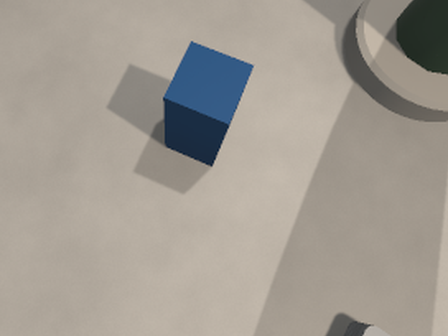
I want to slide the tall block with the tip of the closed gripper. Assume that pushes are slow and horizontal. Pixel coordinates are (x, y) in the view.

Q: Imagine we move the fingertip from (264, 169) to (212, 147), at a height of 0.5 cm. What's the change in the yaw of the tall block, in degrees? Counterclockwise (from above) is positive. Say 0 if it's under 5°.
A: -24
